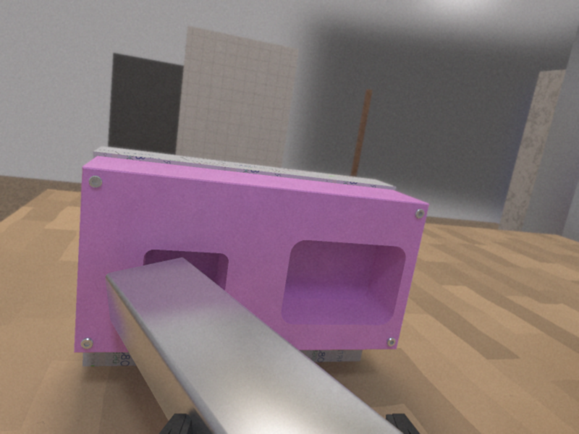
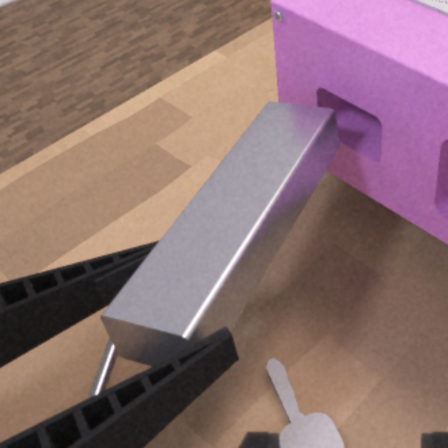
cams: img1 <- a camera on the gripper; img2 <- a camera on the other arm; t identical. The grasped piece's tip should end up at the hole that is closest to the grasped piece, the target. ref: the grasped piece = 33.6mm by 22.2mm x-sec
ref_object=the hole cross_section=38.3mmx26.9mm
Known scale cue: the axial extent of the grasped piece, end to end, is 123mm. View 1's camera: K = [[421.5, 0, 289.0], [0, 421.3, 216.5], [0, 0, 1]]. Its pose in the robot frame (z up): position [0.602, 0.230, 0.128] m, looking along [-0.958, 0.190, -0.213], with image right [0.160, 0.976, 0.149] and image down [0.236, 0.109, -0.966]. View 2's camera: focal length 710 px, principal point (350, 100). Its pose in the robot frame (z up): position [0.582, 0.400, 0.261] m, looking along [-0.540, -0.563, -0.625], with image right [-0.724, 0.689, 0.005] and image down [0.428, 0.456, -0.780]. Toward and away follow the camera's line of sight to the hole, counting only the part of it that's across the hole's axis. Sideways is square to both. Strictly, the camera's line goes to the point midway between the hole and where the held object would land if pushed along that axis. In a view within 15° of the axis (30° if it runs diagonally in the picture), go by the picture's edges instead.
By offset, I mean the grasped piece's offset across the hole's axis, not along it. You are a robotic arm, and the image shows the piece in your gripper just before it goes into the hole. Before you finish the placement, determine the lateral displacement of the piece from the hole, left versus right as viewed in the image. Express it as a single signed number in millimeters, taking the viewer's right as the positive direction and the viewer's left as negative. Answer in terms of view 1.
-15.4 mm
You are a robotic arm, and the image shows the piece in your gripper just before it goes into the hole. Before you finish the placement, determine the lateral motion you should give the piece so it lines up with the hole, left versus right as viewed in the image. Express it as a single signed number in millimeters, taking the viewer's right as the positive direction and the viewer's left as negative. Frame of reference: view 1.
+15.4 mm
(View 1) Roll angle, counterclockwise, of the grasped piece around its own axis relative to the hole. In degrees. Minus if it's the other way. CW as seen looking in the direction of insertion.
9
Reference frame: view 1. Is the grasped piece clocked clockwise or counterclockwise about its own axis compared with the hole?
Counterclockwise
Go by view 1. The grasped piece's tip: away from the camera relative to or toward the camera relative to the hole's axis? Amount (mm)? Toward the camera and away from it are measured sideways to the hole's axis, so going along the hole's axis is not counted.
Toward, 1.3 mm
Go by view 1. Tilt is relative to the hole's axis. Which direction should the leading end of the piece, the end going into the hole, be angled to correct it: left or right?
right
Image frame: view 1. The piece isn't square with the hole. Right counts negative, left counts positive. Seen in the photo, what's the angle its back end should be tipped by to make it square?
20°
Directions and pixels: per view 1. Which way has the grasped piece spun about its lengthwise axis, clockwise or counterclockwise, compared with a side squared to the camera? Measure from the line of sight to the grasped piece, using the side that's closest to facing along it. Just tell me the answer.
Clockwise
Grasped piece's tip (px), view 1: (149, 289)
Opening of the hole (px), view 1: (185, 278)
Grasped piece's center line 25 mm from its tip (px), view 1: (170, 312)
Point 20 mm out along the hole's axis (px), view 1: (187, 296)
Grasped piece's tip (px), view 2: (303, 124)
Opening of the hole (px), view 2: (348, 124)
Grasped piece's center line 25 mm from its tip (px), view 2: (280, 159)
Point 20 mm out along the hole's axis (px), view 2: (318, 147)
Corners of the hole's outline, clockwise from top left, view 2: (316, 84), (382, 120), (380, 165), (317, 129)
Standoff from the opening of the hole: 13.2 mm
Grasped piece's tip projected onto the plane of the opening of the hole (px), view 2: (322, 110)
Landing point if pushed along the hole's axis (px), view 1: (150, 277)
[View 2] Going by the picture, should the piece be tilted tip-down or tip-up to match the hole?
tip-down
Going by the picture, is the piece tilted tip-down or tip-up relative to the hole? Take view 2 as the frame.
tip-up
